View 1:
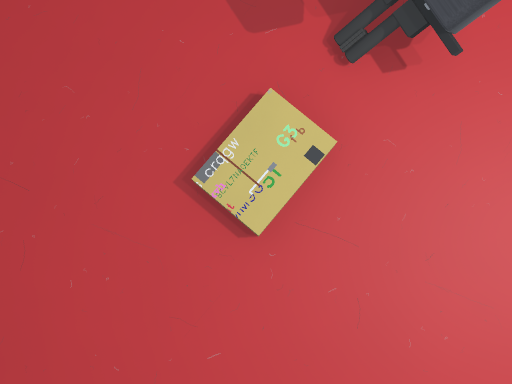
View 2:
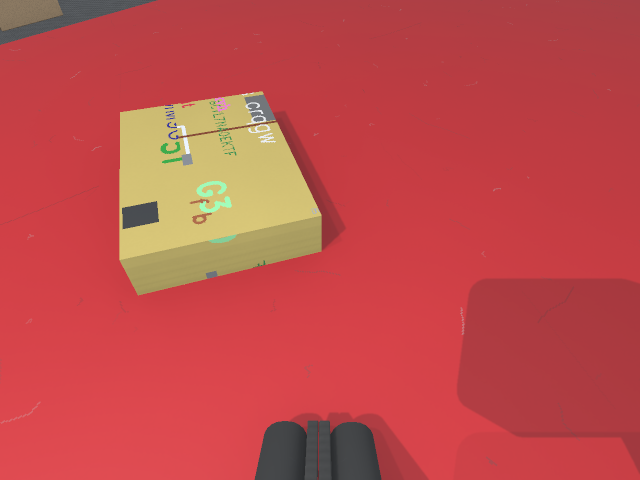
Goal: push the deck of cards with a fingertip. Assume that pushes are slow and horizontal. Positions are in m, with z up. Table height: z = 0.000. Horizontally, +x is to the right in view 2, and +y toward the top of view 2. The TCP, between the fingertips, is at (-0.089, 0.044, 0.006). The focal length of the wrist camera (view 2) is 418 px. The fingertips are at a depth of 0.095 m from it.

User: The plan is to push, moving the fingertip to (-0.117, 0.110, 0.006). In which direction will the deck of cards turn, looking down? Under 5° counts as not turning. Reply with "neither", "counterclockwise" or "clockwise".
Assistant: neither

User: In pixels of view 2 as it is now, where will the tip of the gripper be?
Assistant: (235, 231)

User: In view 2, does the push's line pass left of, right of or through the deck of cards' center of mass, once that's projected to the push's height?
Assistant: Through it

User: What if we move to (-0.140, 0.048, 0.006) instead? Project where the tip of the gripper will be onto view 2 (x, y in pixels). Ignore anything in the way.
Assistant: (98, 418)

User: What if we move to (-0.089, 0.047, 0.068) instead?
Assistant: (320, 243)
